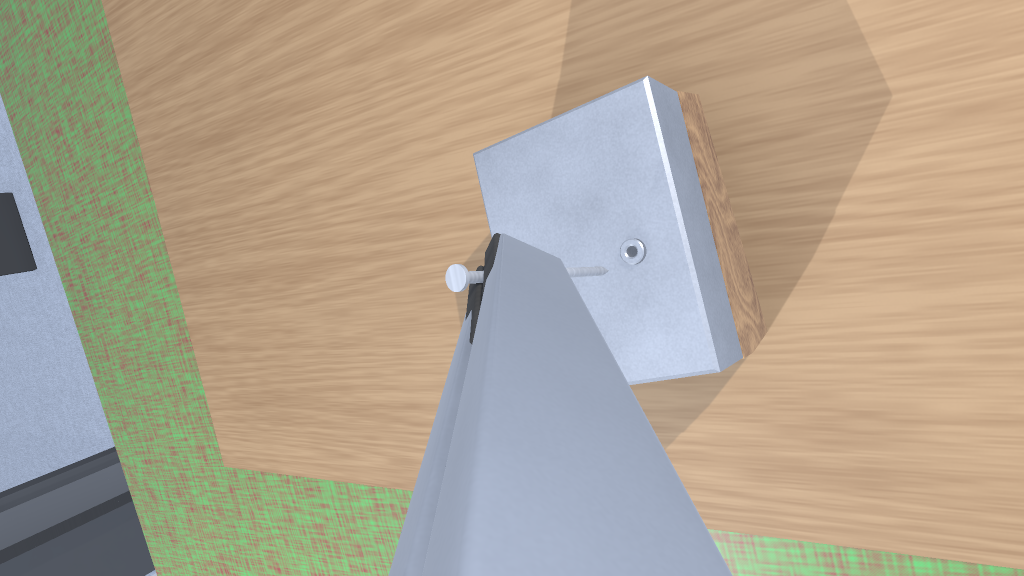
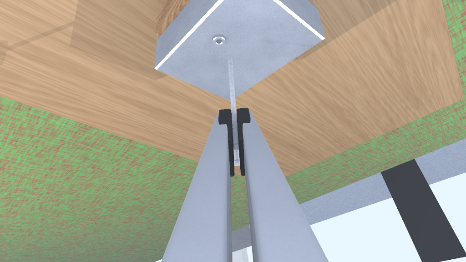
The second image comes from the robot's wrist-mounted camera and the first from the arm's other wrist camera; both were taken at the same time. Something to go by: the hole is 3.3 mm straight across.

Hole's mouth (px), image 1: (631, 251)
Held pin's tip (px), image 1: (608, 270)
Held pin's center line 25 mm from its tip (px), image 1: (559, 273)
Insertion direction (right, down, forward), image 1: [0.56, -0.07, 0.82]
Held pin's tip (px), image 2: (229, 54)
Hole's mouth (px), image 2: (219, 42)
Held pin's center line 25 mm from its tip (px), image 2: (232, 93)
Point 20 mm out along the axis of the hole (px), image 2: (220, 70)
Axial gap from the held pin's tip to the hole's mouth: 10 mm
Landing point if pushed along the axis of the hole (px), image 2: (229, 40)
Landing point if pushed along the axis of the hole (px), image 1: (623, 269)

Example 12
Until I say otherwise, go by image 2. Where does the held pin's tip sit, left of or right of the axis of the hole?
Right

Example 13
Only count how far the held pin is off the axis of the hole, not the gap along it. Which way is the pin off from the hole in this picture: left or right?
right

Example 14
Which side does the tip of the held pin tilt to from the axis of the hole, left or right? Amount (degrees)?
1° left

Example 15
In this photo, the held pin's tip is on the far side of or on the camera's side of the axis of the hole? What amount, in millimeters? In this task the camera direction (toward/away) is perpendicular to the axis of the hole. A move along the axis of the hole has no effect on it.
1 mm to the camera's side

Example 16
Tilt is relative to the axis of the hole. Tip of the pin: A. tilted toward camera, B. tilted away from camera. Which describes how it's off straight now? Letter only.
A
